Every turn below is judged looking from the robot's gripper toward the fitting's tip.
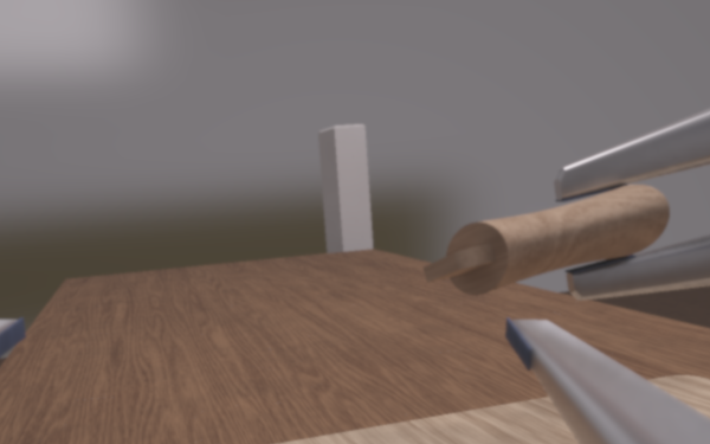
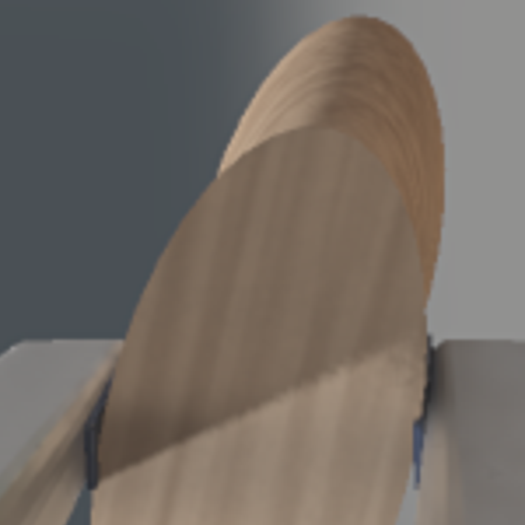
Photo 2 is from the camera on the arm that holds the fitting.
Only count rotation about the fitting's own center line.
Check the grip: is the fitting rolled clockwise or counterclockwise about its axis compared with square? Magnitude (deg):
14 degrees clockwise

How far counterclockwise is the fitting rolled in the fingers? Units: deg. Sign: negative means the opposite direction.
-14
